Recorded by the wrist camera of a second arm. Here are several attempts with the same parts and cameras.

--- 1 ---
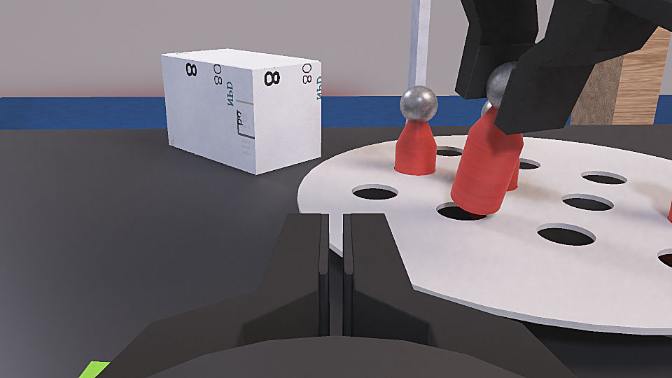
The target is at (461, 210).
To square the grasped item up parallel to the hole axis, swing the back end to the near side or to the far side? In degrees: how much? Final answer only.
14 degrees to the far side
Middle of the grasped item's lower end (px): (475, 199)
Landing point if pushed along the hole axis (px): (473, 214)
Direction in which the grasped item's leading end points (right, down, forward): [-0.13, 0.80, 0.58]

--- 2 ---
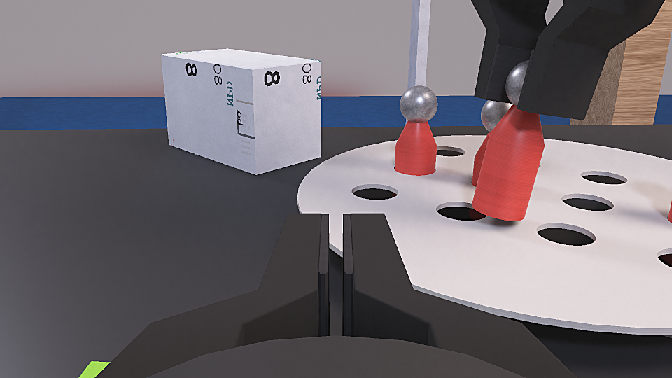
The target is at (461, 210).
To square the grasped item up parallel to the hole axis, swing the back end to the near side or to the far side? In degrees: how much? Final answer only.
6 degrees to the near side
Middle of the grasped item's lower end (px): (497, 212)
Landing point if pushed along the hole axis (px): (496, 222)
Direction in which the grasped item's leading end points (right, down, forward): [-0.18, 0.95, 0.26]

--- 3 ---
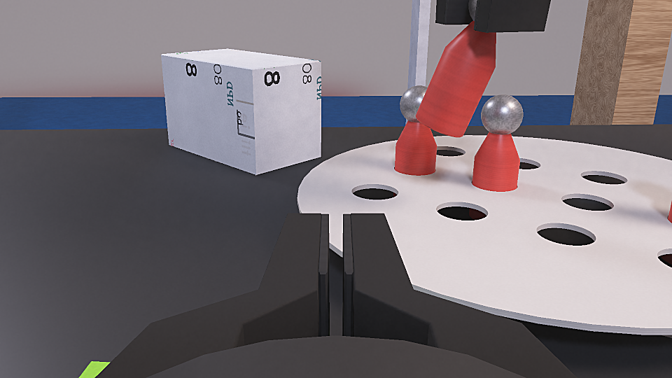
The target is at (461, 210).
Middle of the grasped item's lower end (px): (438, 126)
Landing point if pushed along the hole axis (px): (432, 207)
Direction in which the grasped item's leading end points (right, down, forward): [-0.34, 0.86, 0.37]

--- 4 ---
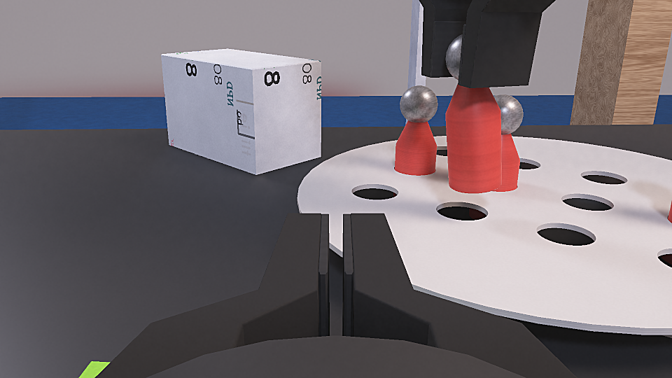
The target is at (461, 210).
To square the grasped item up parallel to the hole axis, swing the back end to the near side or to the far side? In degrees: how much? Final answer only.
2 degrees to the far side
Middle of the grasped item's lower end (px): (475, 184)
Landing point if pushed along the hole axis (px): (472, 215)
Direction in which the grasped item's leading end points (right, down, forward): [0.11, 0.94, 0.33]
